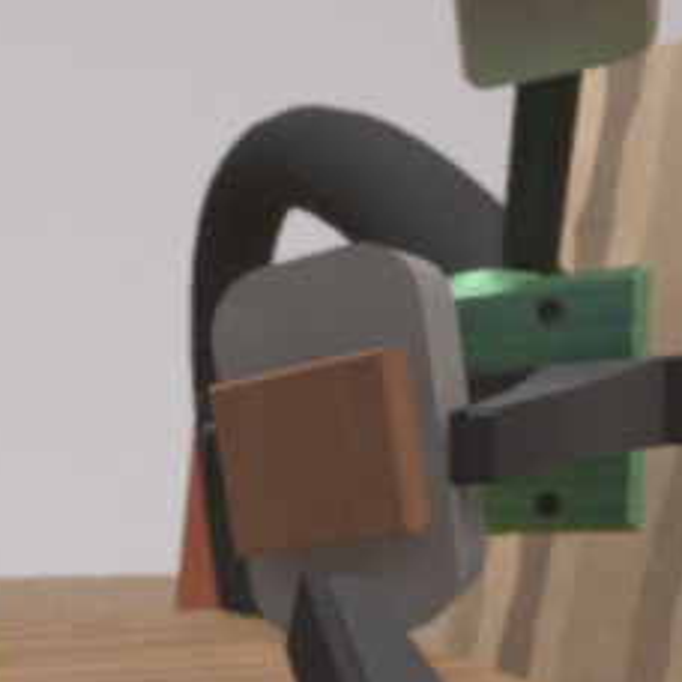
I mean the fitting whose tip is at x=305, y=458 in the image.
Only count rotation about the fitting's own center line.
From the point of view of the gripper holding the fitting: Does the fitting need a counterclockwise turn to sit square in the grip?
Yes
